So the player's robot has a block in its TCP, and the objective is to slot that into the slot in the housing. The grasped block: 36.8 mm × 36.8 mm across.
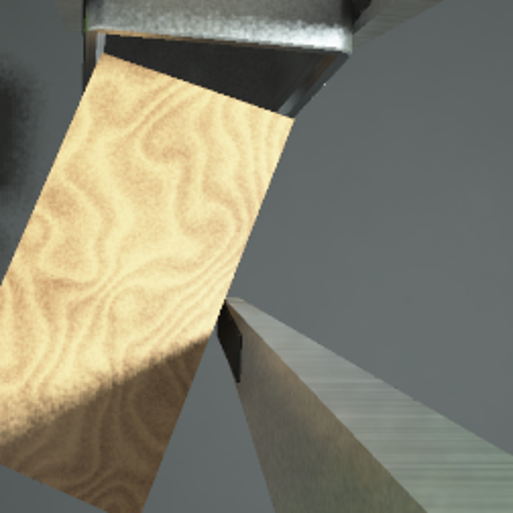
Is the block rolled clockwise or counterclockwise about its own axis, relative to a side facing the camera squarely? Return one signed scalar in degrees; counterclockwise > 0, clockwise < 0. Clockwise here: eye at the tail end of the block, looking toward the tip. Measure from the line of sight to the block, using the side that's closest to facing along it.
6.5

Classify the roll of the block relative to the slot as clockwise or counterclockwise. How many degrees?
counterclockwise, 8.0°

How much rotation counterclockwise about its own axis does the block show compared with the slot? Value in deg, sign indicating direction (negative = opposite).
8.0

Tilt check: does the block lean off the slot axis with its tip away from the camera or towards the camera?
away

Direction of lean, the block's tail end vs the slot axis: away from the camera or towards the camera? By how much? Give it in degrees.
towards, 2.3°

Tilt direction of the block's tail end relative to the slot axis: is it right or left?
left

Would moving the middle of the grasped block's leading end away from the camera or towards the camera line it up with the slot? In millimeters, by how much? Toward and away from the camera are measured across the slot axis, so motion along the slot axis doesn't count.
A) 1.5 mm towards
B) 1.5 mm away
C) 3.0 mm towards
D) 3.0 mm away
C

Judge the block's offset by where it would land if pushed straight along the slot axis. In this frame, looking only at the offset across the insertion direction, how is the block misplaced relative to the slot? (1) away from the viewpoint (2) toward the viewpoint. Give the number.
1

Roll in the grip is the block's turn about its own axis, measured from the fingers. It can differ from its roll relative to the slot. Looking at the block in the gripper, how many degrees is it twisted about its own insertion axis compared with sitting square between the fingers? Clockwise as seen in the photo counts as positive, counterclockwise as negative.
-5.9°

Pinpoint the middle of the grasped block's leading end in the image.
[194, 120]

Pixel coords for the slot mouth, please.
[200, 84]

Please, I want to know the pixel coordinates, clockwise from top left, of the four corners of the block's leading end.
[101, 52], [294, 119], [271, 176], [117, 120]

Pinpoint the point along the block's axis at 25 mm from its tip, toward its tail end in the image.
[148, 233]

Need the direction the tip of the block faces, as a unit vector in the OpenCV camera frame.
[0.38, -0.91, 0.14]

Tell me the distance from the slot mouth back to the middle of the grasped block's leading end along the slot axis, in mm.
6.4 mm

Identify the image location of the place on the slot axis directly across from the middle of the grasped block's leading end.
[197, 115]
